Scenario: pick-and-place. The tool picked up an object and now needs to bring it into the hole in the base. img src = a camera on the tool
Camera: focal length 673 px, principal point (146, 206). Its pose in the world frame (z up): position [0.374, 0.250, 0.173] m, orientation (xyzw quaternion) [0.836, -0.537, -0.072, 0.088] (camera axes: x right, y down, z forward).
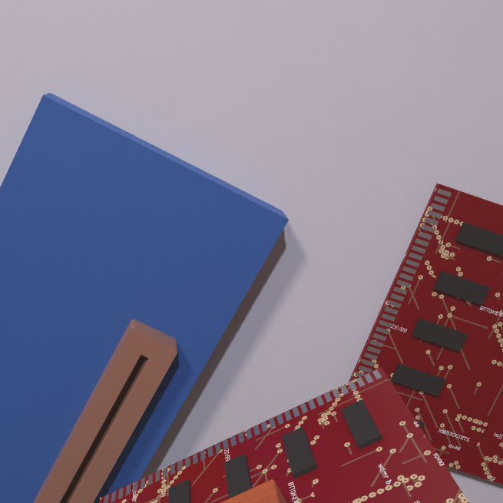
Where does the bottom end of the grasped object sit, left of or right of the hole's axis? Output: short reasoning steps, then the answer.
Leading end at (237, 436), hole at (81, 472)
Gap along the axis ≈ 14.9 mm
Pushed straight in, it lands at (231, 404)
Its miss has a component of 147.9 px right
Scale that way ≈ 3.84 px/mm
Offset = 147.9 / 3.84 = 38.5 mm
So: right
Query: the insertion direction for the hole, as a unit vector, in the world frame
[0.00, 0.00, -1.00]
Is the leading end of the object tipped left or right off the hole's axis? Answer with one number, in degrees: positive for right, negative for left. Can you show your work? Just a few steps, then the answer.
Leading end at (237, 436)
10 mm back along its center line: (241, 462)
If it were straight, that would be at (242, 462)
The difference has a component of 0.4 px left
At about 4.56 px/mm, that's 0.4 / 4.56 = 0.1 mm
Its back end leans asin(0.1 / 10) = 1° that way, so its leading end points right
So: 1
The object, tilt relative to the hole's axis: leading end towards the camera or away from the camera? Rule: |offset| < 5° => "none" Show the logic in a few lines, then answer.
If it were straight, the object would be seen about 32° from end-on
It's seen about 33° from end-on
Its back end leans 33 - 32 = 1° away from the camera, so its leading end points towards the camera
So: none
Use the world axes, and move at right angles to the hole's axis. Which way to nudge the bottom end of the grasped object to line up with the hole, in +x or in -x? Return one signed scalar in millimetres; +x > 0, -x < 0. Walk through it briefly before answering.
Move right ≈ -38.5 mm, along [0.40, -0.92, 0.00]
Move away from the camera ≈ 21.1 mm, along [-0.92, -0.40, 0.00]
x: -38.5 × 0.4 + 21.1 × -0.92 = -34.8 mm
So: -34.8
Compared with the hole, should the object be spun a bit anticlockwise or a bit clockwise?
anticlockwise
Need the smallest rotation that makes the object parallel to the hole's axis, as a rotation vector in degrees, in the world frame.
[0, 1, 0]
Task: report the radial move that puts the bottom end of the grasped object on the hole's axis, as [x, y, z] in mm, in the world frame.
[-34.6, 27.0, 0.0]
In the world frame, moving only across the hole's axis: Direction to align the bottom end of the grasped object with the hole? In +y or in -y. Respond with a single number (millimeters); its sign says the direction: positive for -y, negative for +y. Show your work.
Move right ≈ -38.5 mm, along [0.40, -0.92, 0.00]
Move away from the camera ≈ 21.1 mm, along [-0.92, -0.40, 0.00]
y: -38.5 × -0.92 + 21.1 × -0.4 = 27.0 mm
So: -27.0
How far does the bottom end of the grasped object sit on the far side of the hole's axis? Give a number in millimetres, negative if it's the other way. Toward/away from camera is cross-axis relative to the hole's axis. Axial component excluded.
-21.1
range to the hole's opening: 19.2 cm
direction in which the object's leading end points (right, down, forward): [0.04, -0.24, 0.97]
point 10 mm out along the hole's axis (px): (76, 496)
